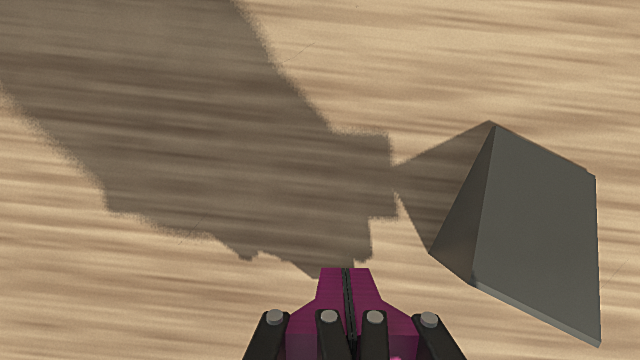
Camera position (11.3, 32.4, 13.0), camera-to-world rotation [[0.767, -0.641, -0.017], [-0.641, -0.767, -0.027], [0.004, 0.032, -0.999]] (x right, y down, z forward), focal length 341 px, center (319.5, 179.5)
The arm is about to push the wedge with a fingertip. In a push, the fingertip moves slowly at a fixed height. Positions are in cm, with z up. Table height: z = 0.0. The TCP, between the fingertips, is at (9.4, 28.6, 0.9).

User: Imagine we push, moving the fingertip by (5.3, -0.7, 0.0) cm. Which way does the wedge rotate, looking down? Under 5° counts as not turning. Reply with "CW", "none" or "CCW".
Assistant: CW

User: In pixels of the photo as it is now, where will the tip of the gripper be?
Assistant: (470, 205)
